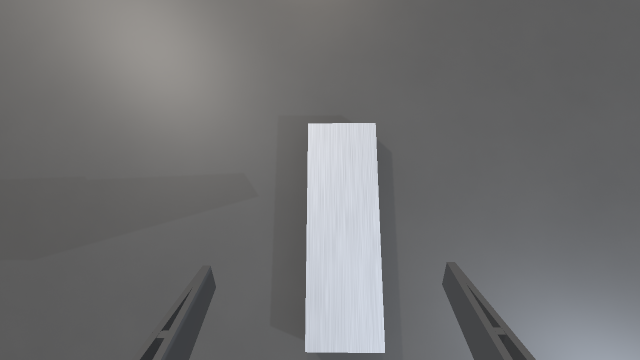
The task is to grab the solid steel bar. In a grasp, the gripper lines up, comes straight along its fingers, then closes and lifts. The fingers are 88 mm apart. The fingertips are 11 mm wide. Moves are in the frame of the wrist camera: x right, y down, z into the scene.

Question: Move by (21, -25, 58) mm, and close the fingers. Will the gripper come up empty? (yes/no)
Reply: yes

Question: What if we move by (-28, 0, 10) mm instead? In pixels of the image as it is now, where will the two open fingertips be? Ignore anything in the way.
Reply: (155, 268) and (366, 265)

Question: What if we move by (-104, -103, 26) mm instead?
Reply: (12, 39) and (197, 34)

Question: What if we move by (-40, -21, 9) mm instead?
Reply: (124, 219) and (336, 215)

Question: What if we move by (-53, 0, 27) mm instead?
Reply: (121, 258) and (306, 255)
